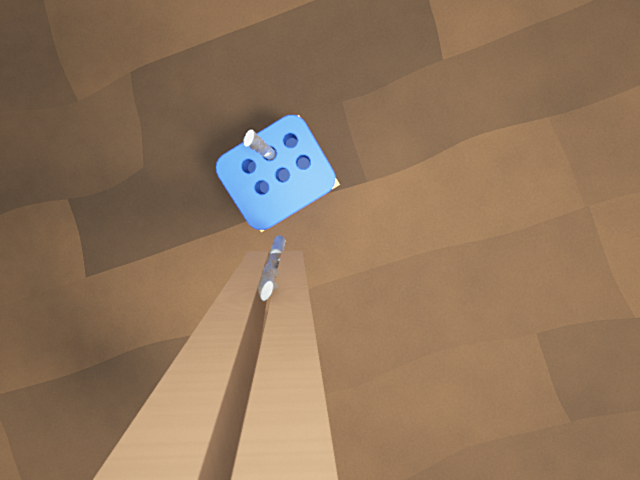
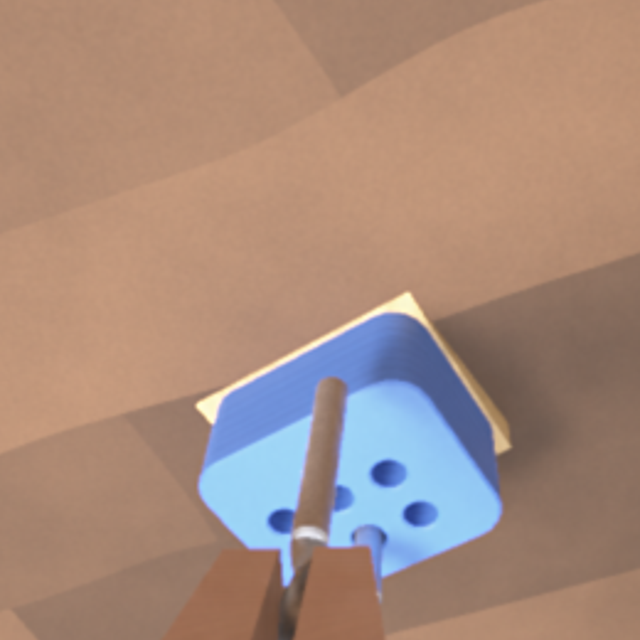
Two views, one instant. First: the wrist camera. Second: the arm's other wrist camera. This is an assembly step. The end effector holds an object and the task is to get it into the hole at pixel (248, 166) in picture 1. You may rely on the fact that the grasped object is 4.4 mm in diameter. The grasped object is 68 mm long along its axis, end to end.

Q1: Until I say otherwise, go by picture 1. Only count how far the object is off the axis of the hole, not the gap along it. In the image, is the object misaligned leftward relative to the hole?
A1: No
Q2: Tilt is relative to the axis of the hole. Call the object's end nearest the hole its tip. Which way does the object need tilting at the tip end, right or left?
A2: Right
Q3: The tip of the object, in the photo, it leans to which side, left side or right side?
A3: left
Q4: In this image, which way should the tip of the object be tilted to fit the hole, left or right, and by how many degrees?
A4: Right, 2.0 degrees
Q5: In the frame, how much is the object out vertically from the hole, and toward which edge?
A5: 29 mm, toward the bottom edge
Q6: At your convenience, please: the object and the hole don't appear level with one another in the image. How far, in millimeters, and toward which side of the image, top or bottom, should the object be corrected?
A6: Toward the top, 29 mm
